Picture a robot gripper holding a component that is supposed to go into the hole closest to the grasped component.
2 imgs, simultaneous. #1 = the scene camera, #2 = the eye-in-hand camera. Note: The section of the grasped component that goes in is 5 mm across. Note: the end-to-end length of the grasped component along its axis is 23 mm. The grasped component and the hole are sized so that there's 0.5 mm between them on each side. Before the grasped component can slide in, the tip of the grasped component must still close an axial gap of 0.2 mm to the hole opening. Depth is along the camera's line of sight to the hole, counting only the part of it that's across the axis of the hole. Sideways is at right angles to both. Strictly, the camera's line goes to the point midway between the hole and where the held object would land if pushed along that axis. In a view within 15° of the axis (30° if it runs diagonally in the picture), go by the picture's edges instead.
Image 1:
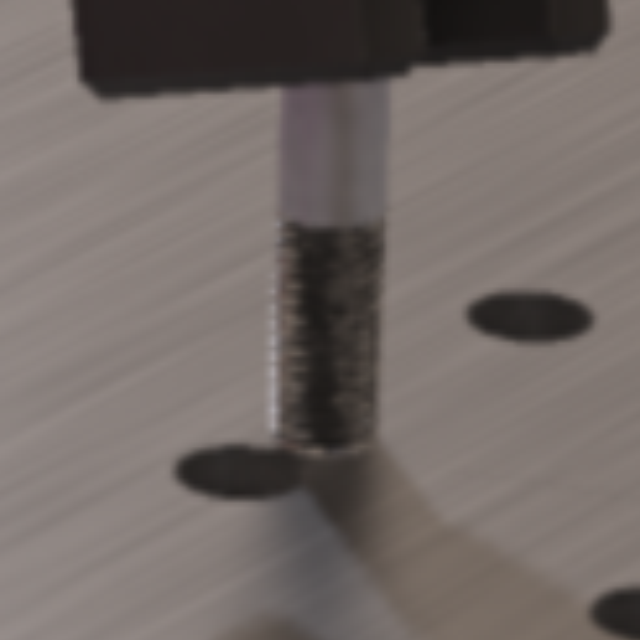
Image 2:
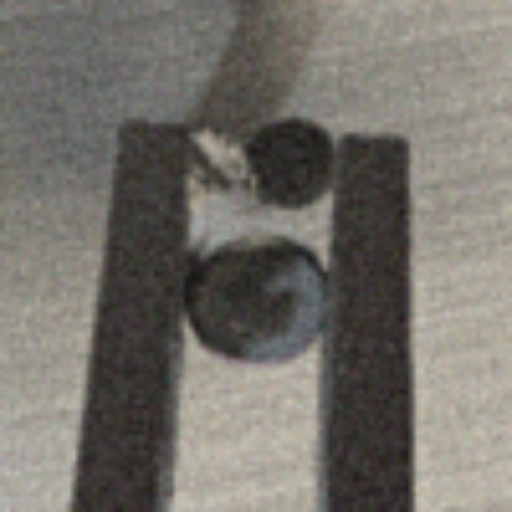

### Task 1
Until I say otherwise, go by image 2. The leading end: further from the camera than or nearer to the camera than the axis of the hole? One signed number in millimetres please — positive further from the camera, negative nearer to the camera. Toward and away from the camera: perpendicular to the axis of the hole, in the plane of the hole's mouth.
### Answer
-1.9

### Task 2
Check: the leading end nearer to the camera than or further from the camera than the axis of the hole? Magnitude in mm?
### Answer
Nearer, 1.9 mm

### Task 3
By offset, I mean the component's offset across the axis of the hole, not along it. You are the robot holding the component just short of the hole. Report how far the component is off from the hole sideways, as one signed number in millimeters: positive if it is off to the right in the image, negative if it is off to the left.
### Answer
-4.9 mm

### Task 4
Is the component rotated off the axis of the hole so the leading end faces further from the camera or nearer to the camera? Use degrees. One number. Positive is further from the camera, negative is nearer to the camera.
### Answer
0

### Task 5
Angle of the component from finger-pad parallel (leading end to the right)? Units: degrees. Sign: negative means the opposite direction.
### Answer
-9
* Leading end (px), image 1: (324, 436)
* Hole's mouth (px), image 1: (240, 472)
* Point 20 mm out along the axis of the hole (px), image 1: (254, 60)
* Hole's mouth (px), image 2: (291, 164)
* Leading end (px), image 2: (206, 168)
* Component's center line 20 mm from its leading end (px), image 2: (252, 285)
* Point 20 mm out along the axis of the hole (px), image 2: (345, 281)
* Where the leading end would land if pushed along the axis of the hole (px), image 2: (205, 167)
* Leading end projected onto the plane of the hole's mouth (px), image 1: (324, 440)

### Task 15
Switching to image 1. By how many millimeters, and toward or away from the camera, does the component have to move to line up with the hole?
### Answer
3.8 mm toward the camera.

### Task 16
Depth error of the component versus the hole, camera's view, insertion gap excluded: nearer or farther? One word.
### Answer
farther
